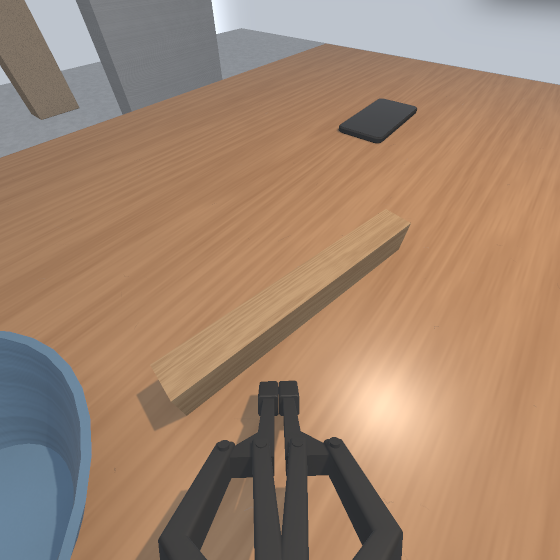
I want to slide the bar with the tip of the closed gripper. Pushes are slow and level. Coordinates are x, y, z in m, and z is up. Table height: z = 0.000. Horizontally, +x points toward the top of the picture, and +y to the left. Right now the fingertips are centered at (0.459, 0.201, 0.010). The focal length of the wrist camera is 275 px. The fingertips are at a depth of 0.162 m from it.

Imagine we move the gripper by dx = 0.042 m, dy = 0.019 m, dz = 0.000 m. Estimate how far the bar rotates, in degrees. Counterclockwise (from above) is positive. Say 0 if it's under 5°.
-13
